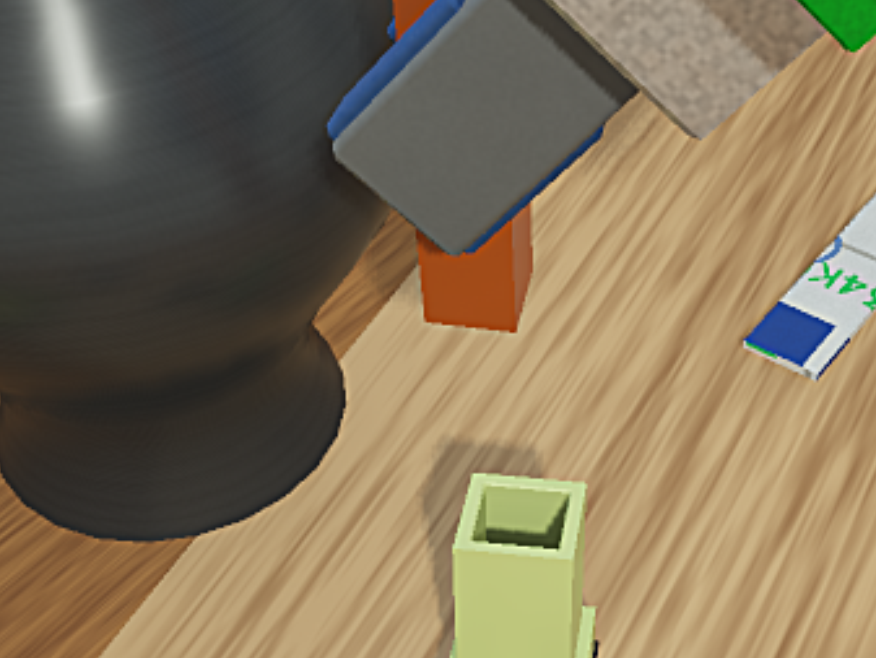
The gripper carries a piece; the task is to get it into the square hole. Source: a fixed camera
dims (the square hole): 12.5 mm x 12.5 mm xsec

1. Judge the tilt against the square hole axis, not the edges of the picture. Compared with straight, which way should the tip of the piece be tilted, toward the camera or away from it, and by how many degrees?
Toward the camera, 10.6°
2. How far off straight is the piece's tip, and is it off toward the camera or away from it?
10.6°, away from the camera
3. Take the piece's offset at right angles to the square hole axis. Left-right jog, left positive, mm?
-5 mm
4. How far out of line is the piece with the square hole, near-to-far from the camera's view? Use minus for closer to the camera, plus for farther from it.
-3 mm
